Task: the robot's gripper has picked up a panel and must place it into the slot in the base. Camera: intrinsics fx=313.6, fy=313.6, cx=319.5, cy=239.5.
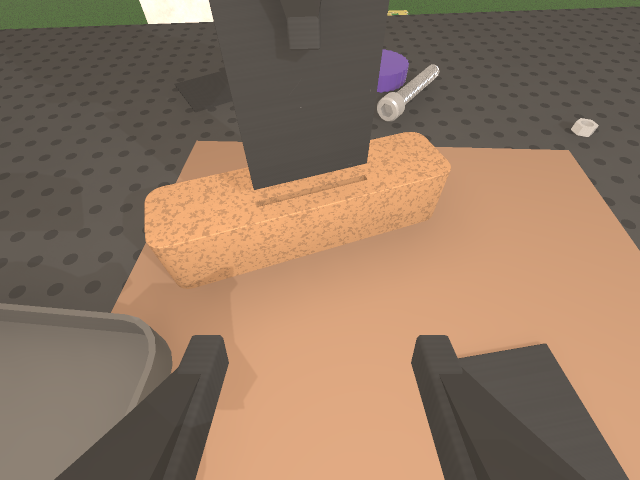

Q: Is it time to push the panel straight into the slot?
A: Yes. It's lined up and straight, so slide it straight in.
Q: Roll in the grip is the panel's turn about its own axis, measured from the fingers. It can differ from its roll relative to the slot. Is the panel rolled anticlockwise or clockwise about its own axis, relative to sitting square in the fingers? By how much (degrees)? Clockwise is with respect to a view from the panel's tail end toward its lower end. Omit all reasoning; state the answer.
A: anticlockwise, 23°
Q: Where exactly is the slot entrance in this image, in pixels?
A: x=313, y=190
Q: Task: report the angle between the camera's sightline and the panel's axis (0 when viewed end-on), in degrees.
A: 49°
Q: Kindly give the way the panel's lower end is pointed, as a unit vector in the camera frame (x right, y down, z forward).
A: [0.01, 0.61, 0.79]
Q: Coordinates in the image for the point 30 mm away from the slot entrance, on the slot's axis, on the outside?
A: x=311, y=134
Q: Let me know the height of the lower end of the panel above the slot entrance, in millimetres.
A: 9.1 mm
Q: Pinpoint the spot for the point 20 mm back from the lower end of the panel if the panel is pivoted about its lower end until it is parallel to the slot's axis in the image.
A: x=310, y=136
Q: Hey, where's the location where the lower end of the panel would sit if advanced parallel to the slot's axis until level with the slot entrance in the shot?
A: x=312, y=190
